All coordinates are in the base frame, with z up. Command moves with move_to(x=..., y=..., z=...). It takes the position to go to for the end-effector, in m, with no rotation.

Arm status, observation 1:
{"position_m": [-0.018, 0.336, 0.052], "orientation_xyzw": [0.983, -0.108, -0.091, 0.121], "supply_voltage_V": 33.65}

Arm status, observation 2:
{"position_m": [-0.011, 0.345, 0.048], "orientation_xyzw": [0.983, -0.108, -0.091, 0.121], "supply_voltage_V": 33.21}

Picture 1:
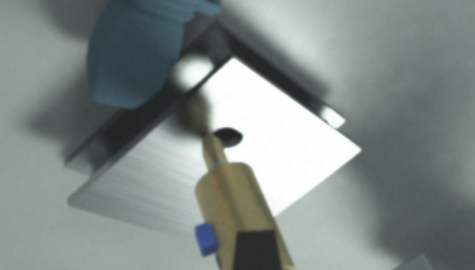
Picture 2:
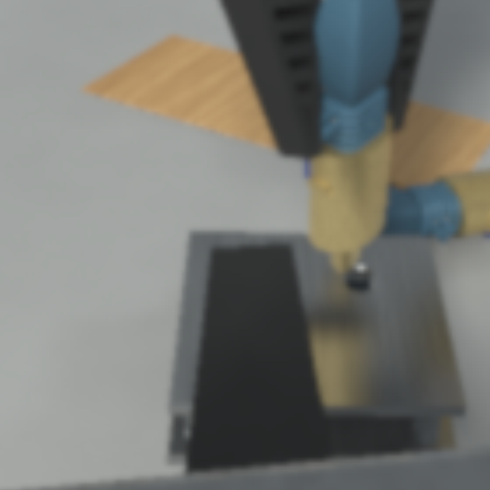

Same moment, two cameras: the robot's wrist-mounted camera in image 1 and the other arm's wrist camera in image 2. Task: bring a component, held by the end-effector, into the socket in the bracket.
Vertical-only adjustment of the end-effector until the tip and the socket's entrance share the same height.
move_to(x=-0.011, y=0.345, z=0.047)
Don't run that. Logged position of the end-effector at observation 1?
[-0.018, 0.336, 0.052]
